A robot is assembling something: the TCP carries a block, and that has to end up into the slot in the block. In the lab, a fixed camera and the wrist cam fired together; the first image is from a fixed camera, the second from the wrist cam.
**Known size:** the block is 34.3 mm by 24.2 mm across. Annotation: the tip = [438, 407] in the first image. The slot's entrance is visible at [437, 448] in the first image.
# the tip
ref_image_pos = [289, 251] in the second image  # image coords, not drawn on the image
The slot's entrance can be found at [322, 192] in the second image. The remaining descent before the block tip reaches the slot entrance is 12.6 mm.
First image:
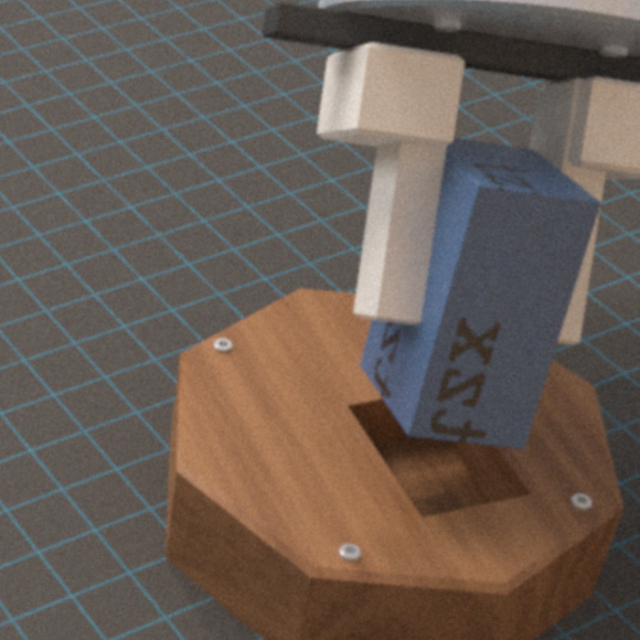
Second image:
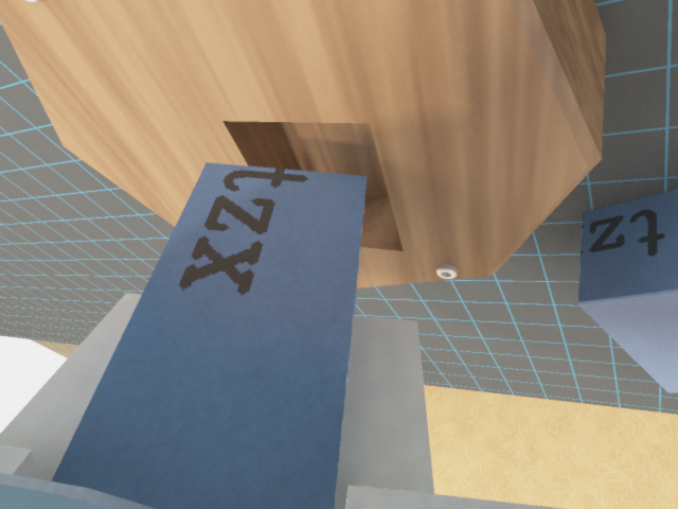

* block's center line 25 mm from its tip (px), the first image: [471, 293]
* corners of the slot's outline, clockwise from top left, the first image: [347, 405], [450, 385], [531, 494], [422, 517]
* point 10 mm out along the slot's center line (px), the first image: [446, 413]
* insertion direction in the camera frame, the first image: [-0.03, 0.75, 0.66]
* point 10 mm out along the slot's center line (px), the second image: [306, 239]
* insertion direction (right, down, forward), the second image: [0.26, -0.84, 0.47]
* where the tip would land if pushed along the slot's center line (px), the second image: [310, 193]
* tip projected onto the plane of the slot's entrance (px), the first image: [427, 451]
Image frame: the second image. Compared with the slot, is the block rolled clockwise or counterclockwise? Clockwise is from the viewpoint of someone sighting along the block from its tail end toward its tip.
clockwise
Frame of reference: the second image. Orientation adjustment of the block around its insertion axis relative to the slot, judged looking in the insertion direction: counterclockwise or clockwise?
counterclockwise
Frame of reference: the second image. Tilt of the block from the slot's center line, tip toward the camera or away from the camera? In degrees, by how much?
19 degrees away
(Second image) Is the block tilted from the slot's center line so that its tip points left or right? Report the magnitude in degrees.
5 degrees left
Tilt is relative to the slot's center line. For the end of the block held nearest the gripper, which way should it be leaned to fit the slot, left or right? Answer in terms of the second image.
left
